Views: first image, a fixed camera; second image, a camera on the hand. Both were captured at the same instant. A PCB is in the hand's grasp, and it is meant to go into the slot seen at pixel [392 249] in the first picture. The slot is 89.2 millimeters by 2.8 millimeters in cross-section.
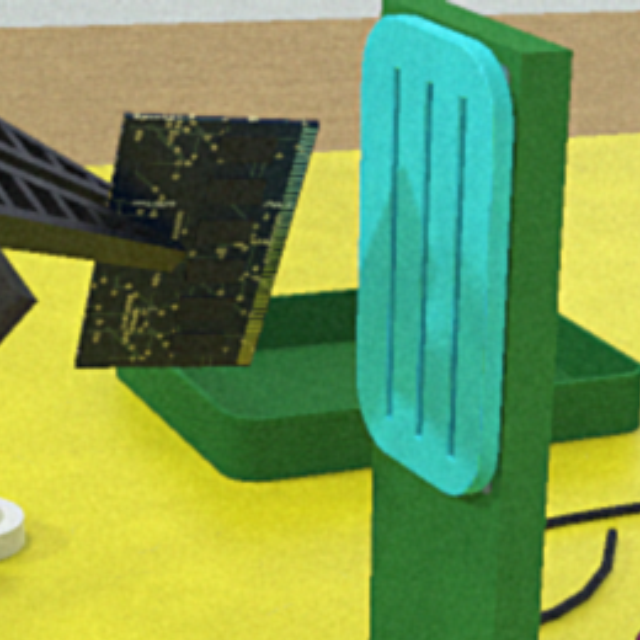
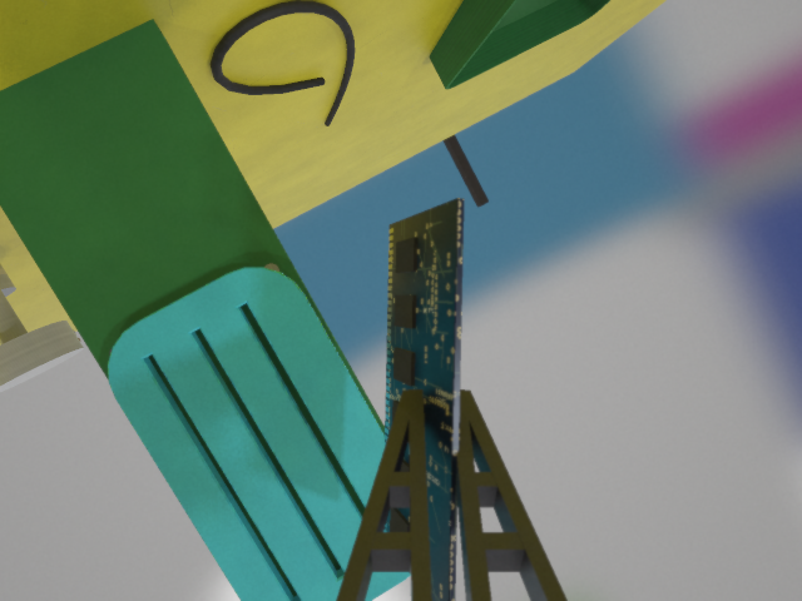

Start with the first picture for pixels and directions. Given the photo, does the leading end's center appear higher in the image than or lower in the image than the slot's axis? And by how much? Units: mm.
2.6 mm higher
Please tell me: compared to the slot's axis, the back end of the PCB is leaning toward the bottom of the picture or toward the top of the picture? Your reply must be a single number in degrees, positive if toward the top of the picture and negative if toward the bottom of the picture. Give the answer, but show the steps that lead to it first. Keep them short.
Leading end at (282, 250)
20 mm back along its center line: (206, 249)
If it were straight, that would be at (210, 257)
The difference has a component of 8.8 px toward the top of the picture
At about 4.08 px/mm, that's 8.8 / 4.08 = 2.2 mm
Its back end leans asin(2.2 / 20) = 6° that way, so its leading end points toward the bottom of the picture
Answer: 6
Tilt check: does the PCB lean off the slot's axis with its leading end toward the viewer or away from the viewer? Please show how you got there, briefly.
If it were straight, the PCB would be seen about 64° from end-on
It's seen about 72° from end-on
Its back end leans 72 - 64 = 8° away from the viewer, so its leading end points toward the viewer
Answer: Toward
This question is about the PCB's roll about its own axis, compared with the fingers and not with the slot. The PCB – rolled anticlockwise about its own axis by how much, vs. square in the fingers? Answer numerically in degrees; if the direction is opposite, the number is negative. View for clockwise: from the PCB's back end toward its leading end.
-1
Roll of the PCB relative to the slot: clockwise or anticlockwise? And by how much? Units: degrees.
31° clockwise
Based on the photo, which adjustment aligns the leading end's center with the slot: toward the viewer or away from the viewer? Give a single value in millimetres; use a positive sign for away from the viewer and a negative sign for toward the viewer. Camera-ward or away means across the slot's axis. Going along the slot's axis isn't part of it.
-27.6
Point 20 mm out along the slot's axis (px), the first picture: (320, 257)
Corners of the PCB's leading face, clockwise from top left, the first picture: (317, 126), (319, 131), (252, 361), (250, 356)
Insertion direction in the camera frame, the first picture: [0.80, -0.21, 0.56]
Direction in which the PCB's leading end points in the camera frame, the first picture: [0.88, -0.09, 0.47]
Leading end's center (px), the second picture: (388, 379)
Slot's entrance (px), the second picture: (315, 431)
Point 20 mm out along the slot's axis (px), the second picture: (315, 450)
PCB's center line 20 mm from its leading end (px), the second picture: (411, 391)
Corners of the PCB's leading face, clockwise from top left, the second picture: (388, 232), (394, 232), (387, 526), (382, 527)
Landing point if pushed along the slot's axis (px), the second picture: (381, 370)
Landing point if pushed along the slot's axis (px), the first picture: (340, 244)
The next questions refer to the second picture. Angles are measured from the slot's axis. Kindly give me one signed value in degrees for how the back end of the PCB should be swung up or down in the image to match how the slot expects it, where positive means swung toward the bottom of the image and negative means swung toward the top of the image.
+2°
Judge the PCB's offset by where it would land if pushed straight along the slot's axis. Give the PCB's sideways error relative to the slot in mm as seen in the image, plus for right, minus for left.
+20.7 mm
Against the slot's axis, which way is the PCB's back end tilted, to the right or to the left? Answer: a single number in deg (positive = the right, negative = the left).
10
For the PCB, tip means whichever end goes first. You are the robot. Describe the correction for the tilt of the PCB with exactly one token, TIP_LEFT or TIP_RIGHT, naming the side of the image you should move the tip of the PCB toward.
TIP_RIGHT
